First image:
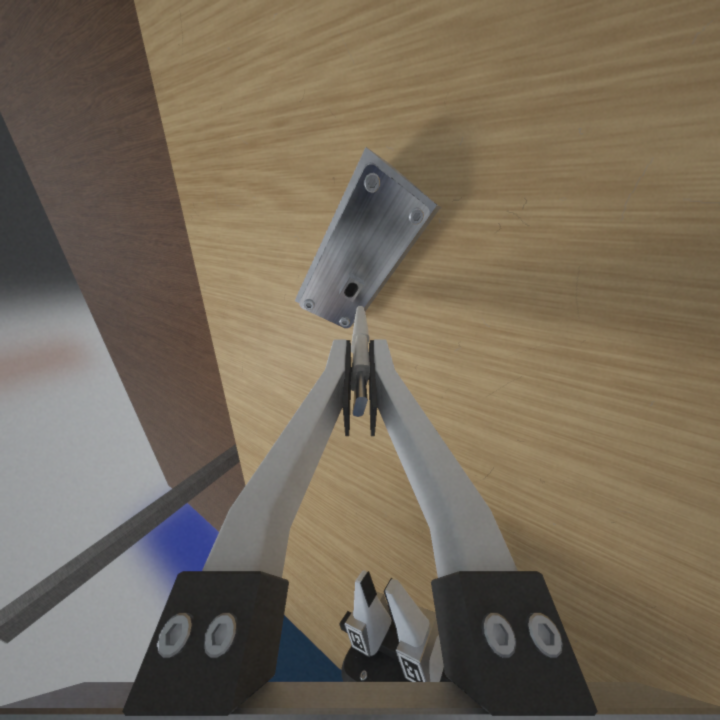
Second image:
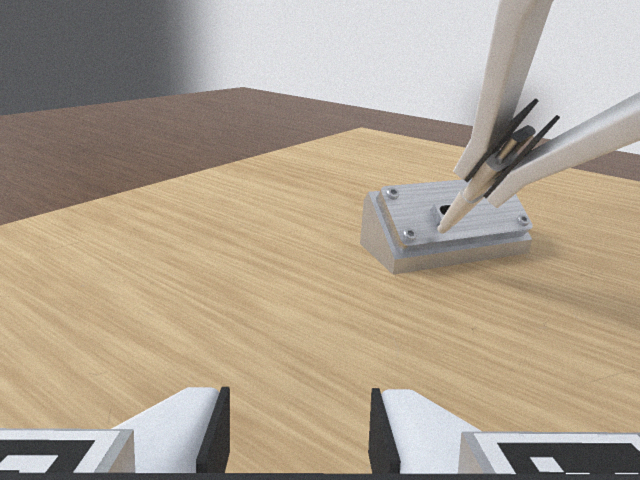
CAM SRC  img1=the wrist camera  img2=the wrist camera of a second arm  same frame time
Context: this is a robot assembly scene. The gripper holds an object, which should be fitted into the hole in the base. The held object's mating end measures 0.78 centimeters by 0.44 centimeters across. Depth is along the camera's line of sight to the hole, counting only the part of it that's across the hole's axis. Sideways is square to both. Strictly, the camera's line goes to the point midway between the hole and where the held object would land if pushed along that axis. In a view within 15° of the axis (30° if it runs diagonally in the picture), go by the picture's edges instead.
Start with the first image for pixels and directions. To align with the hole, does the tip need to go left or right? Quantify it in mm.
left, 5 mm
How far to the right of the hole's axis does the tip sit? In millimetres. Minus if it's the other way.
5
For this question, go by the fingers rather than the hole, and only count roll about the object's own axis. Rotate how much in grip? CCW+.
+9°
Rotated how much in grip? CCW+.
-9°
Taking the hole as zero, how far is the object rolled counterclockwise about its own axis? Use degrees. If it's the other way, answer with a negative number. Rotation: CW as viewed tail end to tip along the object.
22
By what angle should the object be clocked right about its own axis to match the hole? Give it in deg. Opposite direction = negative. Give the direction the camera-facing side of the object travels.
22
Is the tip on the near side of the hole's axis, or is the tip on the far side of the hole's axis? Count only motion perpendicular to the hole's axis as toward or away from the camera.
far side
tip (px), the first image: (359, 311)
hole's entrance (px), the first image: (351, 290)
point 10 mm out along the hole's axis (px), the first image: (350, 299)
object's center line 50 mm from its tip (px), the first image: (359, 373)
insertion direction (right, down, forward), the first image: [0.00, -0.70, 0.71]
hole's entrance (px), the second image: (448, 210)
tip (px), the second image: (443, 228)
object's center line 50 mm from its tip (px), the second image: (498, 163)
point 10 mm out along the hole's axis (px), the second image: (457, 198)
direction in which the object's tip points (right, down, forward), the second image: [-0.26, 0.51, 0.82]
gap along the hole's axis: 2 mm
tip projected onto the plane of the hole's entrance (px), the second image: (442, 230)
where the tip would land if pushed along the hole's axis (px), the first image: (359, 309)
